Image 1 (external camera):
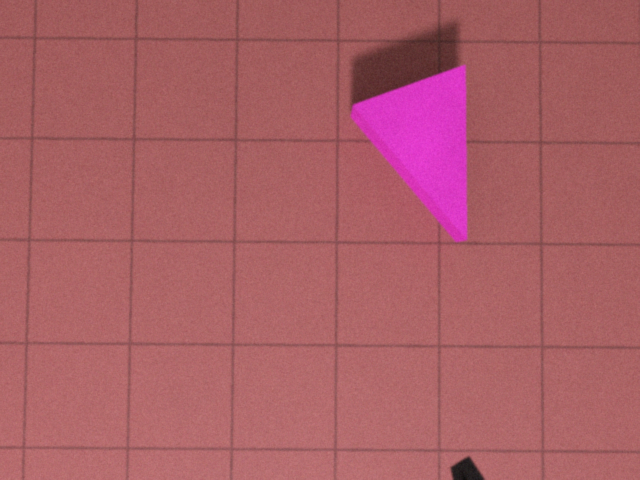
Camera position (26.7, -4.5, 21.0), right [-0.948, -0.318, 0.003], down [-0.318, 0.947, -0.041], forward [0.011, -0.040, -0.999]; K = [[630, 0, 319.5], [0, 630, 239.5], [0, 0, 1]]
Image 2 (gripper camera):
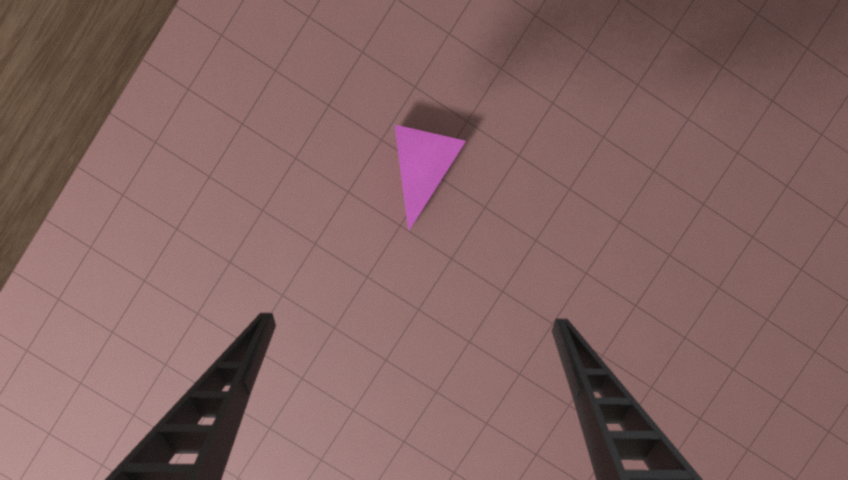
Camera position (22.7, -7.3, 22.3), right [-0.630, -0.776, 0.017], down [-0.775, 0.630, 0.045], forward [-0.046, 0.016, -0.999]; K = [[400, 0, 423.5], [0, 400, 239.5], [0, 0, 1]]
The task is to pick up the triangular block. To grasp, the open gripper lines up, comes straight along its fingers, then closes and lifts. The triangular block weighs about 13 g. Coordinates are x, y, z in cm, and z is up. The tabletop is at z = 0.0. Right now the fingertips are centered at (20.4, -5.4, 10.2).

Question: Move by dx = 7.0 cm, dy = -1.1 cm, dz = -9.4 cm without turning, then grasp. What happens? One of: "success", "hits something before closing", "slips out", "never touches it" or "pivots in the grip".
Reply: hits something before closing

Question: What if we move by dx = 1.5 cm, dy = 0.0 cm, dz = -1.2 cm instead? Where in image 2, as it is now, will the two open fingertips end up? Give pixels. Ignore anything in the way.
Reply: (258, 274) and (512, 280)

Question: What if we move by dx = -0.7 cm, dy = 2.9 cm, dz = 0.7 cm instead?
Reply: (203, 406) and (497, 411)

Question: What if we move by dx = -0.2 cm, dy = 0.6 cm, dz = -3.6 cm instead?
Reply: (299, 311) and (513, 315)

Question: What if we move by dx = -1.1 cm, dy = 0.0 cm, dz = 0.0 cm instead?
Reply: (297, 346) and (574, 351)

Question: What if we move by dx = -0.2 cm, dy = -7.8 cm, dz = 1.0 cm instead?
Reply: (482, 155) and (786, 163)

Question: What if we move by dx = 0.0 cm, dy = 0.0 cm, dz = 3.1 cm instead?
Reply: (225, 352) and (599, 359)

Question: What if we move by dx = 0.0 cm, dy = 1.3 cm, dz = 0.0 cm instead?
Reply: (241, 346) and (519, 351)

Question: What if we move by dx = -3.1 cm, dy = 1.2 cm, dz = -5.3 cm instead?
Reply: (342, 360) and (534, 364)
